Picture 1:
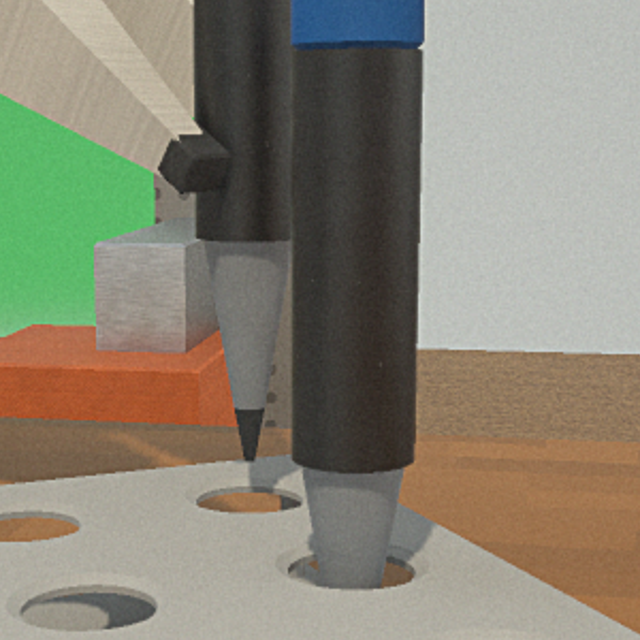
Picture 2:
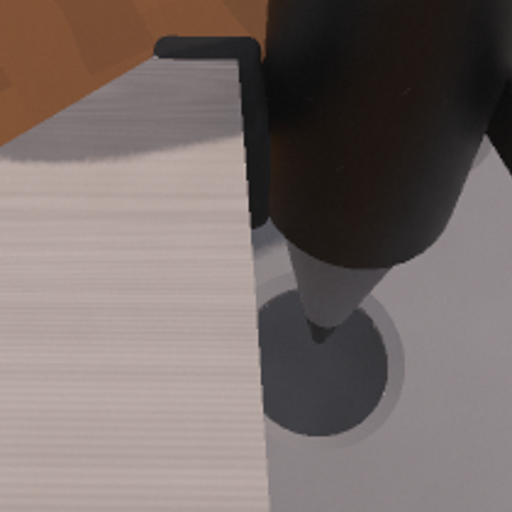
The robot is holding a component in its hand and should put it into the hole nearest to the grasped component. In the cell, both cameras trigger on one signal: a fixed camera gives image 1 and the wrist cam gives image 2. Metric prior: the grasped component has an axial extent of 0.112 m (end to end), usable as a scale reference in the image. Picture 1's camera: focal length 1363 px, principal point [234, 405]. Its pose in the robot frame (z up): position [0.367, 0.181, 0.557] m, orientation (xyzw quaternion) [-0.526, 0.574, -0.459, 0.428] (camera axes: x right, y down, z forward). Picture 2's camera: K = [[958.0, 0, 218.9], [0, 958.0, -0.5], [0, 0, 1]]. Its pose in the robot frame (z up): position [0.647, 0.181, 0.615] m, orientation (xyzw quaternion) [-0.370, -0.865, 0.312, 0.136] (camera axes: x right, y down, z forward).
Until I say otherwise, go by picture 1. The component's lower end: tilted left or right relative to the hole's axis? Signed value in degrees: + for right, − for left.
0
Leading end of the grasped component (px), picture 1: [249, 460]
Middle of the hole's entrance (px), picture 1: [249, 494]
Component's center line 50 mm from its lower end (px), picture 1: [248, 182]
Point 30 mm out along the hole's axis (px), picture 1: [248, 332]
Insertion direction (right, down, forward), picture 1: [0.01, 0.98, 0.21]
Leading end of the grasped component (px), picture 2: [319, 336]
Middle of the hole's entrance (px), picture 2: [314, 355]
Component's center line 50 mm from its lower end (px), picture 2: [368, 121]
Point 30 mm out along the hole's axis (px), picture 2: [337, 256]
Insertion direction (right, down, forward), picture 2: [0.00, 0.64, 0.77]
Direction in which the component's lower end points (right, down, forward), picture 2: [-0.01, 0.64, 0.77]
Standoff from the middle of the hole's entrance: 6.4 mm
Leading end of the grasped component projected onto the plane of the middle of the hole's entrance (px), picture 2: [315, 354]
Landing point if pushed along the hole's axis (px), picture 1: [249, 494]
